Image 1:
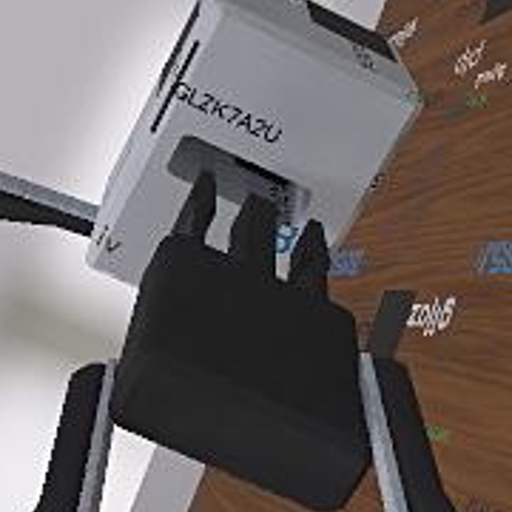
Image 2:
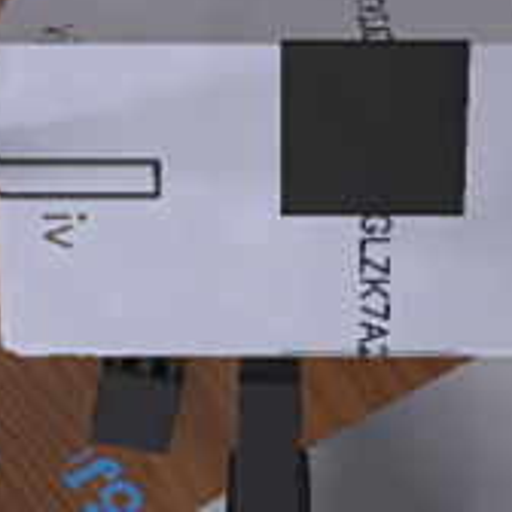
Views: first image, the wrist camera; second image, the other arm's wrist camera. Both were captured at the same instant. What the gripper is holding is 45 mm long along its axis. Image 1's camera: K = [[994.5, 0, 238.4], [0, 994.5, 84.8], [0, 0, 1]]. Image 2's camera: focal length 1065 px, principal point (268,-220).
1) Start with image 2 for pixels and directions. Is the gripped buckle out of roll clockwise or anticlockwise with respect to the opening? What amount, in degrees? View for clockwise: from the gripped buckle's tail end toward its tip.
Anticlockwise, 1°
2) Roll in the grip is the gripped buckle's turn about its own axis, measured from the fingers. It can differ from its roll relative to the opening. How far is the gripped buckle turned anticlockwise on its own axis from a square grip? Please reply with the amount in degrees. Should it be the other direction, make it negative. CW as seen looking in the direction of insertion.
-27
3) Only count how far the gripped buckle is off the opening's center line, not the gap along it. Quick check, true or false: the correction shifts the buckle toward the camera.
True
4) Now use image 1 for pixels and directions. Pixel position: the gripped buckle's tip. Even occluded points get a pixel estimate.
(253,214)
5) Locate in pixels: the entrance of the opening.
(240,181)
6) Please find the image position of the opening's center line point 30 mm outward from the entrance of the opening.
(242,297)
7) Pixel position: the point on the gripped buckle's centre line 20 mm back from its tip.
(249,293)
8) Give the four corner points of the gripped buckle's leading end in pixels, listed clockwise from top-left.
(202,167), (323,223), (303,259), (183,204)
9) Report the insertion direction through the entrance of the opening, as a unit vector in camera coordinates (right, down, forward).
[-0.01, -0.32, 0.95]
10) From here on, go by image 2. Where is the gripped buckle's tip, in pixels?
(270,322)
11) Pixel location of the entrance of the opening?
(271,259)
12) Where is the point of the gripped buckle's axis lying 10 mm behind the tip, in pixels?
(269,416)
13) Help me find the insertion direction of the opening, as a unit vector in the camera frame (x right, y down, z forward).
[0.00, -0.98, -0.18]
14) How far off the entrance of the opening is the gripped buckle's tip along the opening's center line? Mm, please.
8 mm
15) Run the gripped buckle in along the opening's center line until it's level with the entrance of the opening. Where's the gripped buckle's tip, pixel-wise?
(270,247)
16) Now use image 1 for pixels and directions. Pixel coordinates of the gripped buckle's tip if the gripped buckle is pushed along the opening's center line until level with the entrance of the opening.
(252,188)
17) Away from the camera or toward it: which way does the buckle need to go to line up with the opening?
toward
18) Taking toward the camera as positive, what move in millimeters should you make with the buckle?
1 mm
